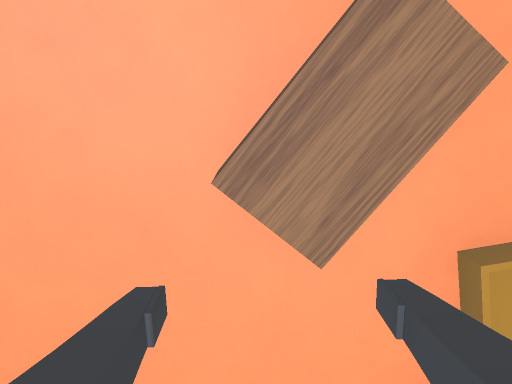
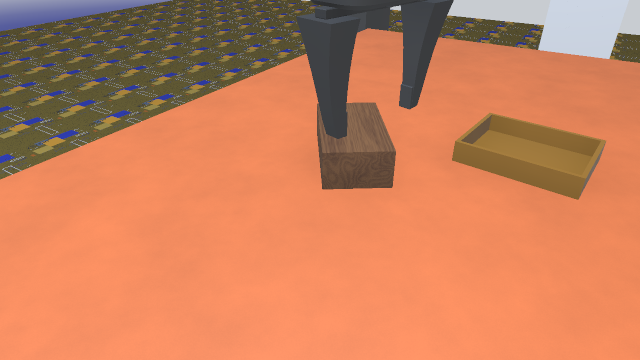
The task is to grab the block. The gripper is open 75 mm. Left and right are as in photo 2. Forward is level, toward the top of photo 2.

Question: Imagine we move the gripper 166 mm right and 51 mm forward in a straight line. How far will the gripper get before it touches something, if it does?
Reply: All the way
